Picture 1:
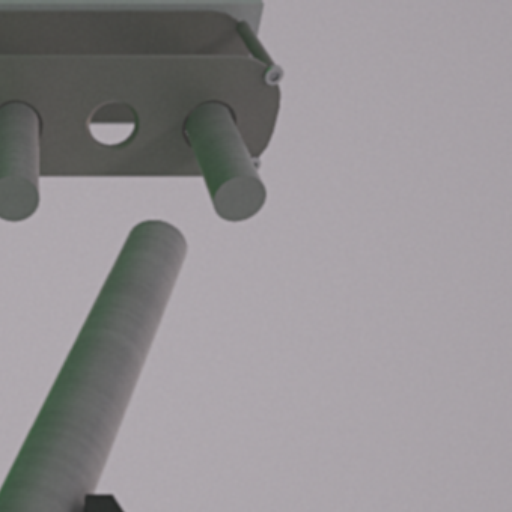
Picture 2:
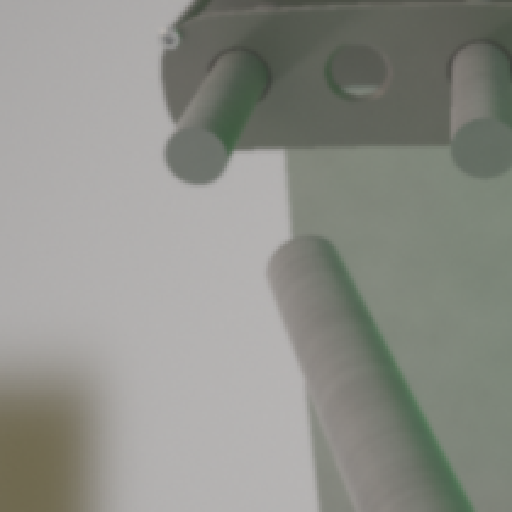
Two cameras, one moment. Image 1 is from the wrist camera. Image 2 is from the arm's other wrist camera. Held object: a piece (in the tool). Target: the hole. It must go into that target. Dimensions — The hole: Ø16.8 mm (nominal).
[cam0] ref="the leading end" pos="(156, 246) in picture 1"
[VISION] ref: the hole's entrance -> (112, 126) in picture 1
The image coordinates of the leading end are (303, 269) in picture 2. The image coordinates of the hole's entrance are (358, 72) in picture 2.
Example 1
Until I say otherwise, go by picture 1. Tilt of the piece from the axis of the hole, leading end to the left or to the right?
right
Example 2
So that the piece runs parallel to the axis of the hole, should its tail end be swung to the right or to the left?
right
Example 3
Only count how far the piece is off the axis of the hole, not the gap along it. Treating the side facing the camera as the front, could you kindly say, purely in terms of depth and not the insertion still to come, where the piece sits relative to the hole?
In front of it
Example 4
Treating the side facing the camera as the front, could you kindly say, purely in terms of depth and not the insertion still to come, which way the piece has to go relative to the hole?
Toward the back
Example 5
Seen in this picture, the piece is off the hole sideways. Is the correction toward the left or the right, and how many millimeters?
Toward the left, 5.6 mm
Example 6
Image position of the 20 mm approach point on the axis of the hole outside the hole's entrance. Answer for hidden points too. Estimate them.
(117, 152)
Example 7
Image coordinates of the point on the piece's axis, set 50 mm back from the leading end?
(101, 370)
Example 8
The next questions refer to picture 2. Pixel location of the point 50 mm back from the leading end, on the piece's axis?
(371, 418)
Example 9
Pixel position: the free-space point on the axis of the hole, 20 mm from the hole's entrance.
(350, 99)
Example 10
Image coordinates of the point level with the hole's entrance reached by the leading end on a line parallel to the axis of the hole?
(348, 99)
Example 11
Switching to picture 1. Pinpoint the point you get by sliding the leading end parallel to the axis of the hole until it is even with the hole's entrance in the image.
(123, 103)
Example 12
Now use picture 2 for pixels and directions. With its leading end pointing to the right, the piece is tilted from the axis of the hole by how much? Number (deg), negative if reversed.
-19.9
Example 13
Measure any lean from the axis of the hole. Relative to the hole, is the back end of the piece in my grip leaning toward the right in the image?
Yes
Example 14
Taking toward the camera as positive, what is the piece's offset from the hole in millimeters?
-9.2 mm
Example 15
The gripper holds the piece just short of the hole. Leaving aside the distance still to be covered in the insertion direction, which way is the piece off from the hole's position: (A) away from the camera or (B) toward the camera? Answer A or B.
A
